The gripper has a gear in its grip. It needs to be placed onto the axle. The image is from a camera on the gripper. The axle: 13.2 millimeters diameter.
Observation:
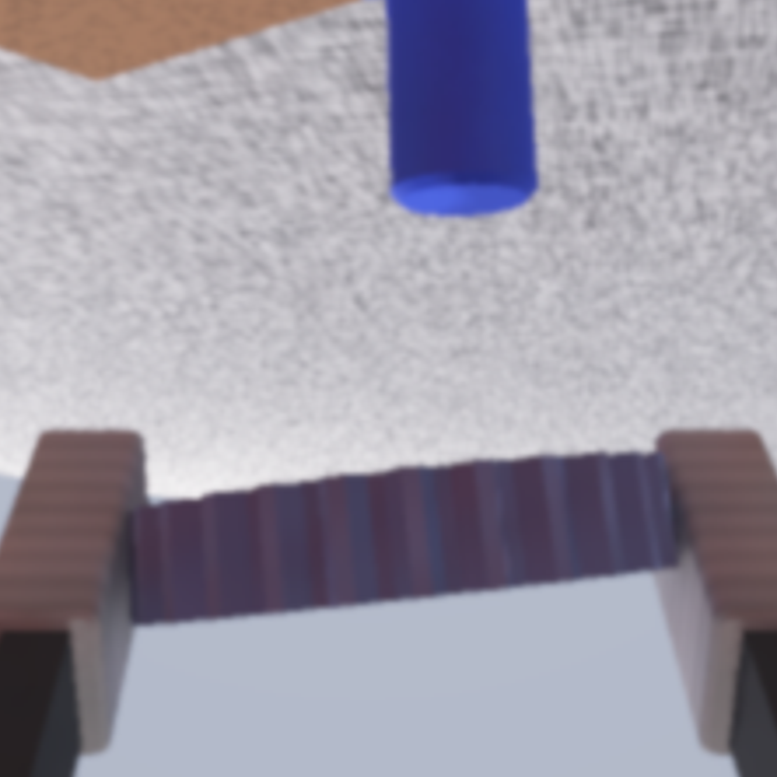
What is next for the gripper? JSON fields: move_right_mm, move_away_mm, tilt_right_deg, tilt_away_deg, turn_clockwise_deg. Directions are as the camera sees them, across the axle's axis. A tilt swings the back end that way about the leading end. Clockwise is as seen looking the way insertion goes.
{"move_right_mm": 6.7, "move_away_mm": 0.2, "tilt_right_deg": -5, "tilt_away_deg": 0, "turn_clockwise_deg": 0}
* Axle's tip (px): (464, 201)
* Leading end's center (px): (395, 486)
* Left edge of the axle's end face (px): (400, 203)
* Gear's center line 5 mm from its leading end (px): (402, 549)
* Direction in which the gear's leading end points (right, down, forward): [-0.10, -0.94, 0.33]
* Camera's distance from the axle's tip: 12.4 cm
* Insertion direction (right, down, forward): [-0.02, -0.95, 0.32]
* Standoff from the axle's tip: 24.3 mm
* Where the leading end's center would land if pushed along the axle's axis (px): (389, 203)
